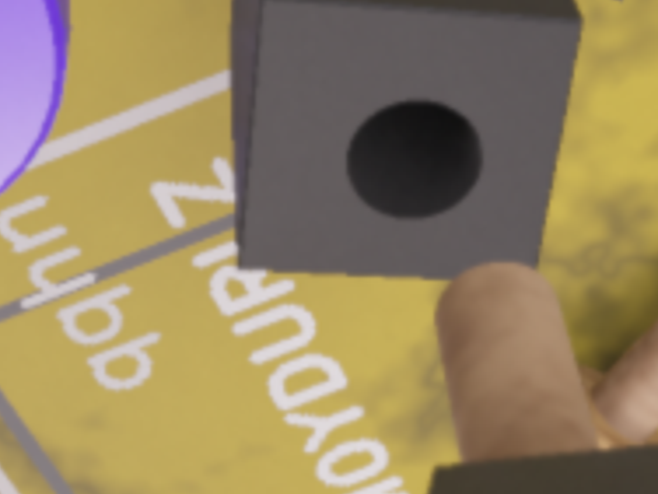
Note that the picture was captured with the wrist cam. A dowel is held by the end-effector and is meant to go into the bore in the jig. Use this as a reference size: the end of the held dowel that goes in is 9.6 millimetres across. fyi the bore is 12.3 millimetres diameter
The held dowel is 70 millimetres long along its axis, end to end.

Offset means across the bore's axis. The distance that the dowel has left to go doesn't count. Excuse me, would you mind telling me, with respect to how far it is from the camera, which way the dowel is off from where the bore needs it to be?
Too near the camera
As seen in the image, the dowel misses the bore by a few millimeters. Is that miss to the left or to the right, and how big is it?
To the right, 3.8 mm
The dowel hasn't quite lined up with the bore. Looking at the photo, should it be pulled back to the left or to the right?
It should be pulled back to the left.
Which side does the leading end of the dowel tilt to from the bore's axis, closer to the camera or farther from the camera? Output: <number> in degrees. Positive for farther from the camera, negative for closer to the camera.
-2
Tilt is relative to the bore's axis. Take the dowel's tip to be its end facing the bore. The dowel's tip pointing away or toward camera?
toward
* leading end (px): (496, 313)
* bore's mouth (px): (414, 160)
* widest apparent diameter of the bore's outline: 138 px
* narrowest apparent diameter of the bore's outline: 118 px
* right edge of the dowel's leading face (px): (557, 300)
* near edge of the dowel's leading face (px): (485, 264)
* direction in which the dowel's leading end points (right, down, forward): [-0.16, -0.57, 0.80]
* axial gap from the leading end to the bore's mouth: 27.1 mm
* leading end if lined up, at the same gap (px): (450, 335)
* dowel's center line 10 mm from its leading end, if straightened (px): (515, 392)
